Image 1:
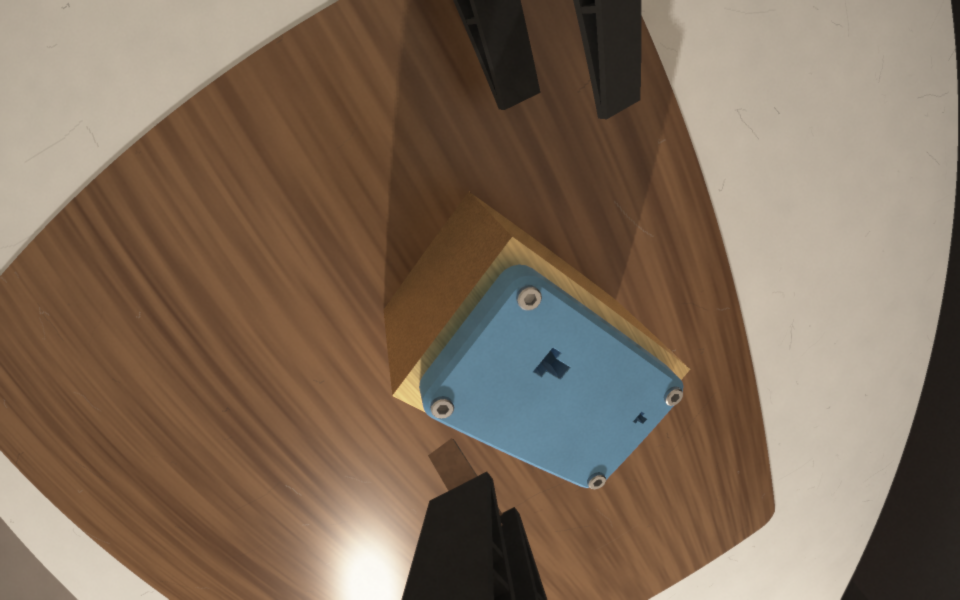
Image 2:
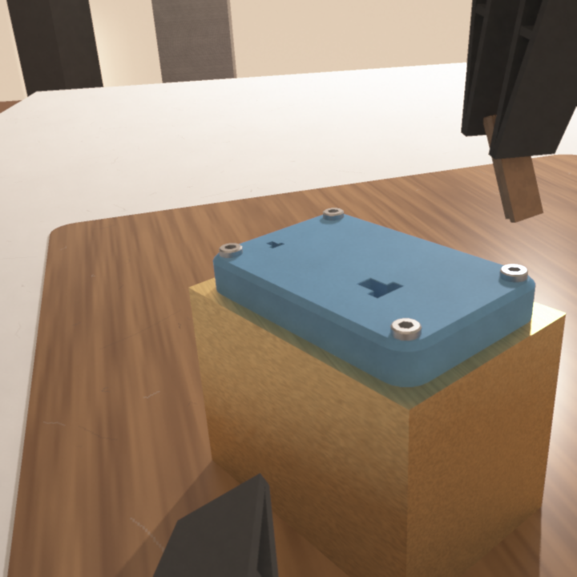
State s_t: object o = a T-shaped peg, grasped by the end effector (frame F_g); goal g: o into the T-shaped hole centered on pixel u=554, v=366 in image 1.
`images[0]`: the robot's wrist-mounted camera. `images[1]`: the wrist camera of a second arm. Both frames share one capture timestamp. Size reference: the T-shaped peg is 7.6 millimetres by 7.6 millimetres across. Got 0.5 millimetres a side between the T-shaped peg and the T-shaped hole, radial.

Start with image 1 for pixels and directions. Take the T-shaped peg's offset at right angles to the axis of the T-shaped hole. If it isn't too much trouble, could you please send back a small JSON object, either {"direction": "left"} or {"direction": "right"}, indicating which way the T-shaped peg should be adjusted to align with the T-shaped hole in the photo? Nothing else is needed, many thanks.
{"direction": "right"}
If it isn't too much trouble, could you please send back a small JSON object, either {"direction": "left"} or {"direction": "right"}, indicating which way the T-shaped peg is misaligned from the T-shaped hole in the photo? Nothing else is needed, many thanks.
{"direction": "left"}
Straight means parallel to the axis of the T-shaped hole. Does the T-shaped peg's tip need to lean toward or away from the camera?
It needs to lean away from the camera.
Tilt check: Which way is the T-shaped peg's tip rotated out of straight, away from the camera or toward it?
The tip is rotated 15° toward the camera.
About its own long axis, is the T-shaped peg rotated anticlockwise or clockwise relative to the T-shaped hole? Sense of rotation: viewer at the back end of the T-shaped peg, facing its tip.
Clockwise
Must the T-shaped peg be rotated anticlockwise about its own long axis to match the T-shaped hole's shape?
Yes
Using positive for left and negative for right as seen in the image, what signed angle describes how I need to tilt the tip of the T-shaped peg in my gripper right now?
-11°
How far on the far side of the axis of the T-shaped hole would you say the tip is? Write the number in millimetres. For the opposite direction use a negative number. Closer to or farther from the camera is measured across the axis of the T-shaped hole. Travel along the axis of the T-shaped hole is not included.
2.6
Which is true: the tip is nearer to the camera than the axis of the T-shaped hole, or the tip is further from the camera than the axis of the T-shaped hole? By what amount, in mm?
Further, 2.6 mm
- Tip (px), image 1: [446, 452]
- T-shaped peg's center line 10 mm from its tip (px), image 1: [463, 480]
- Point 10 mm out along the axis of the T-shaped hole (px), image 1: [566, 385]
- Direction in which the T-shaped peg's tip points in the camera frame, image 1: [-0.46, -0.50, 0.73]
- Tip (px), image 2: [520, 217]
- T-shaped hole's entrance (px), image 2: [376, 286]
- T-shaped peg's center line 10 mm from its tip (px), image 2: [511, 176]
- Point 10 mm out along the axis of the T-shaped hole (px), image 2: [376, 247]
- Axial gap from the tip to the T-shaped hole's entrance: 12.7 mm
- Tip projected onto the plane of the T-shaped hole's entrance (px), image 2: [516, 266]
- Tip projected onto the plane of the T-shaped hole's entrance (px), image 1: [439, 423]
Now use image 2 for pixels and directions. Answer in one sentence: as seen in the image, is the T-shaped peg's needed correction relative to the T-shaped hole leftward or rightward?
Its needed correction is leftward.
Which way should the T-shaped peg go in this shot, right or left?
It should go left.
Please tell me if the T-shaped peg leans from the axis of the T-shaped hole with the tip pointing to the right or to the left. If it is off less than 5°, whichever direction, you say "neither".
Right
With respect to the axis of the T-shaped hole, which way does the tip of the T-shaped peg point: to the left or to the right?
Right
